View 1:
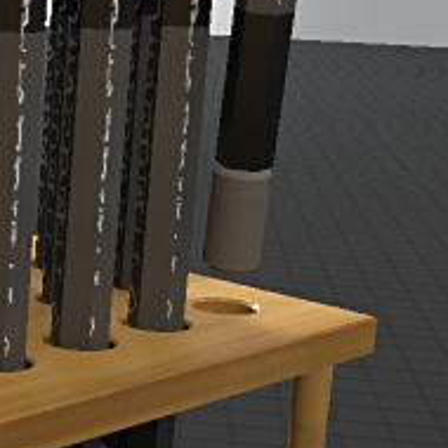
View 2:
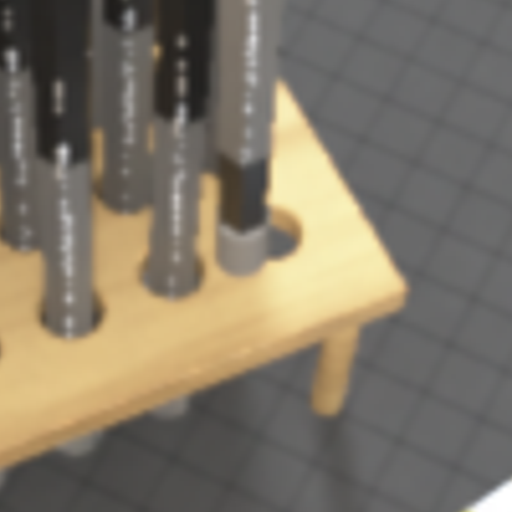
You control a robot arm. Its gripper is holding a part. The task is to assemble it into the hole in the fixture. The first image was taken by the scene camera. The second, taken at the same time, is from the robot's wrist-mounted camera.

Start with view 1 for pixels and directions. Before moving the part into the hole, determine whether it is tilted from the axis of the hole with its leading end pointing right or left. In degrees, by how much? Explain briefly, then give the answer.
Leading end at (229, 267)
20 mm back along its center line: (249, 119)
If it were straight, that would be at (244, 115)
The difference has a component of 5.5 px right
At about 8.04 px/mm, that's 5.5 / 8.04 = 0.7 mm
Its tail end leans asin(0.7 / 20) = 2° that way, so its leading end points left
So: 2 deg left

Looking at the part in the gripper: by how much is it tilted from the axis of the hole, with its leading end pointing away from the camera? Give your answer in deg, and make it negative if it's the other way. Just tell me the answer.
8

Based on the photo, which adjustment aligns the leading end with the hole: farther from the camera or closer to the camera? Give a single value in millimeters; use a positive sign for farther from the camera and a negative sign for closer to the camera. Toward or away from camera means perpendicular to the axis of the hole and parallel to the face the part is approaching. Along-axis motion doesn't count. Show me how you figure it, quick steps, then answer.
View 1: leading end at (229, 267), hole at (224, 306)
View 2: leading end at (241, 255), hole at (271, 232)
Let g be the gap along the axis, d the offset away from view 1's camera, and s the offset to the right in view 1
s ≈ 0.3 mm
In view 1 it looks 5.1 mm out along the axis: 0.97 g + 0.23 d = 5.1
In view 2 it looks -3.6 mm out along the axis: 0.54 g + 0.77 d - 0.33 s = -3.6
Solving: g = 7.6 mm, d = -9.9 mm
So: 9.9
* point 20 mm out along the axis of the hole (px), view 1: (237, 162)
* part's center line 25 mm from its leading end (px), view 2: (244, 172)
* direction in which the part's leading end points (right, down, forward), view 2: [-0.01, 0.36, 0.93]
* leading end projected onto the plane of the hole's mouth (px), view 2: (237, 284)
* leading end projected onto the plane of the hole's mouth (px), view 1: (224, 323)

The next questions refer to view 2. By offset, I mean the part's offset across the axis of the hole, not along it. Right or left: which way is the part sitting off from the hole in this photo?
left

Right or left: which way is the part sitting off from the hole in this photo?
left
